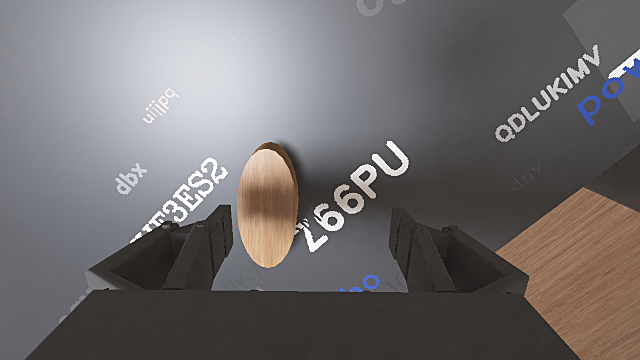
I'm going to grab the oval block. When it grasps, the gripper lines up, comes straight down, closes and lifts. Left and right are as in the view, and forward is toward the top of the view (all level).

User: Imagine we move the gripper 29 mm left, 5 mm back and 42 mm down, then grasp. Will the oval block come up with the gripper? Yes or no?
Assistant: Yes

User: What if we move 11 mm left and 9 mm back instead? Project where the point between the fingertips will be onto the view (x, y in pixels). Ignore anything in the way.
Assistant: (291, 240)

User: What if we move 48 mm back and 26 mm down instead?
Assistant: (312, 271)

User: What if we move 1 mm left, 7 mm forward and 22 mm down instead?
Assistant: (310, 197)

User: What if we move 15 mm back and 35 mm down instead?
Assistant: (312, 220)
